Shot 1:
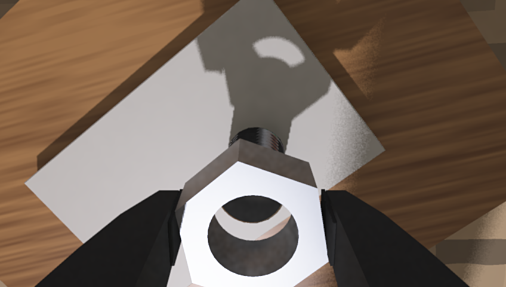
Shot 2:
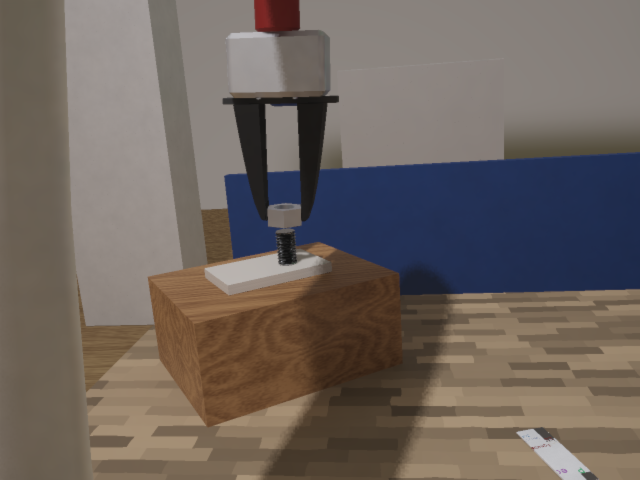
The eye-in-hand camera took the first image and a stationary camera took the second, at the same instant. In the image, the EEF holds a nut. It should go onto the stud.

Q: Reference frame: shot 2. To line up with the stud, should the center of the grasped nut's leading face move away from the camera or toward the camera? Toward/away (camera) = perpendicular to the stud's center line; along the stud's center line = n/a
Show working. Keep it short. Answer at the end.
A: Shot 2: leading end at (285, 223), stud at (285, 230)
Shot 1: leading end at (253, 204), stud at (250, 192)
Let g be the gap along the axis, d the offset away from shot 2's camera, and s the offset to the right in shot 2
s ≈ 0.8 mm
In shot 2 it looks 6.7 mm out along the axis: 0.97 g + 0.23 d = 6.7
In shot 1 it looks 3.1 mm out along the axis: 0.4 g - 0.85 d - 0.34 s = 3.1
Solving: g = 7.1 mm, d = -0.6 mm
Answer: away
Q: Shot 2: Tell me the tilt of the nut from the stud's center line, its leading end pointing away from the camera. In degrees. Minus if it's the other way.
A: 1
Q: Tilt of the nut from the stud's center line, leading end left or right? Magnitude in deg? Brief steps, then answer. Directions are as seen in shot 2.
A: Leading end at (285, 223)
10 mm back along its center line: (284, 213)
If it were straight, that would be at (284, 213)
The difference has a component of 0.5 px right
At about 1.03 px/mm, that's 0.5 / 1.03 = 0.5 mm
Its back end leans asin(0.5 / 10) = 3° that way, so its leading end points left
Answer: left, 3 deg
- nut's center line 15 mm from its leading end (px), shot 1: (253, 232)
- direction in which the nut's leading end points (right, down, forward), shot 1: [0.00, -0.31, 0.95]
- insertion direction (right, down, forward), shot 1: [0.05, -0.30, 0.95]
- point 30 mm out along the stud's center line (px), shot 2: (282, 200)
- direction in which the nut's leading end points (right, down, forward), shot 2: [0.02, 0.97, 0.26]
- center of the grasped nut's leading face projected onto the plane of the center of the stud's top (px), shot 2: (285, 230)
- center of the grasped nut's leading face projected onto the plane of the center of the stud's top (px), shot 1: (254, 194)
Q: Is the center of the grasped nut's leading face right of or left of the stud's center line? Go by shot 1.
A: right
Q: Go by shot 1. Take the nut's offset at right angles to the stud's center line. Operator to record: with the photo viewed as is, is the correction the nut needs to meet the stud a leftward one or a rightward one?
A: Leftward
